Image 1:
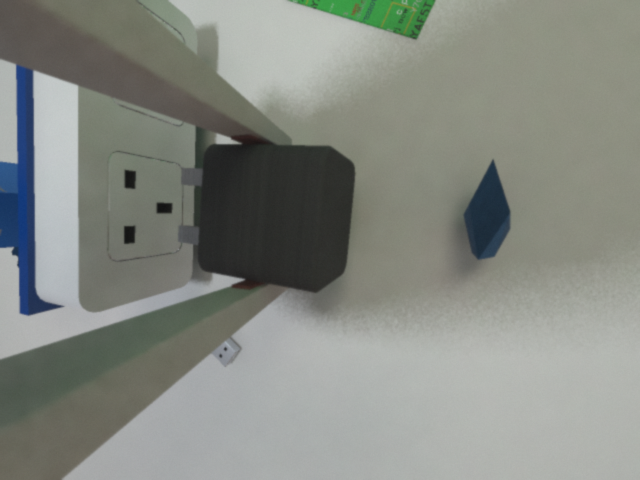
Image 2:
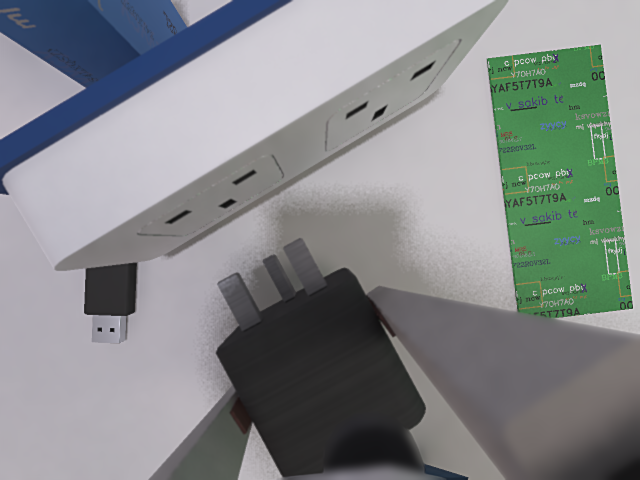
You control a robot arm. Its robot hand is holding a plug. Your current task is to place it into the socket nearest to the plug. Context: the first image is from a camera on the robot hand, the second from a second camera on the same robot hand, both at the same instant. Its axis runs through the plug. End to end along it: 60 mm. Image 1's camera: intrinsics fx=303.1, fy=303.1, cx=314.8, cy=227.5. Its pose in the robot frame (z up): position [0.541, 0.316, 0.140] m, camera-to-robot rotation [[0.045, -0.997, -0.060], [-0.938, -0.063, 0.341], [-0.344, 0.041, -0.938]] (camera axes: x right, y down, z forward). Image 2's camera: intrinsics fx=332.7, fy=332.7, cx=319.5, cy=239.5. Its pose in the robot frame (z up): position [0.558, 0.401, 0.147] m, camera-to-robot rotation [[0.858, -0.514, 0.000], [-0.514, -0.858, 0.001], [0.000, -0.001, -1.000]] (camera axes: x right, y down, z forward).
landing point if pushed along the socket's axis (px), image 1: [159, 203]
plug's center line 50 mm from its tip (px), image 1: [311, 217]
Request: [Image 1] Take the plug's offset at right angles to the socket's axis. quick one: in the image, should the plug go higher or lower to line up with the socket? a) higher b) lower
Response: b
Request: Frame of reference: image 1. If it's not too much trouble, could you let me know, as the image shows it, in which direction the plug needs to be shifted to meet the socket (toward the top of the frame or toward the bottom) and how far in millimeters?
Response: Toward the bottom of the frame, 1.9 mm
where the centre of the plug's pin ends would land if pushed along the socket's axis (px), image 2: [230, 199]
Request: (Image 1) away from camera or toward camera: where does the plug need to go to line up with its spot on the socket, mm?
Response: toward camera, 4.6 mm
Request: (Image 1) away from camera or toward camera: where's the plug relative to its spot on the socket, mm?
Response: away from camera, 4.6 mm
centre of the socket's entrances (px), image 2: [221, 201]
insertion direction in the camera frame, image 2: [-0.51, -0.86, 0.00]
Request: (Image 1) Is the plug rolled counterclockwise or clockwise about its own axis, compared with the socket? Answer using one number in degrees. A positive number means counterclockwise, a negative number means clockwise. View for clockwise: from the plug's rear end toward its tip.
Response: 0
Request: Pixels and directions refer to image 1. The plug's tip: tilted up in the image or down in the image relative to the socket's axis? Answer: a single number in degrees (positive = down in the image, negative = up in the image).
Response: -3
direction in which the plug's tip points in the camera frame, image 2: [-0.47, -0.88, 0.00]
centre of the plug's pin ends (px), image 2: [265, 258]
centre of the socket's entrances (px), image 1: [150, 207]
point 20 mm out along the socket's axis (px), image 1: [187, 209]
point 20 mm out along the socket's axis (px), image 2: [254, 255]
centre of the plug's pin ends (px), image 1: [199, 205]
